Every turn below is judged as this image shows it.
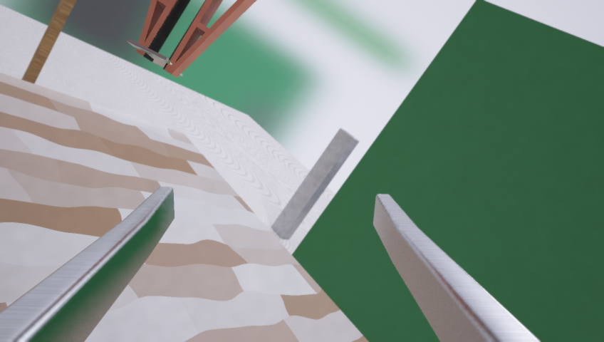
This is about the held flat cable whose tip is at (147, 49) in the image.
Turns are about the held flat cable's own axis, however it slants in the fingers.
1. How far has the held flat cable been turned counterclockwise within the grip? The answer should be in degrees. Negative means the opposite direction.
7

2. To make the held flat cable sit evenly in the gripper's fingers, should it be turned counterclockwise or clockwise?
clockwise
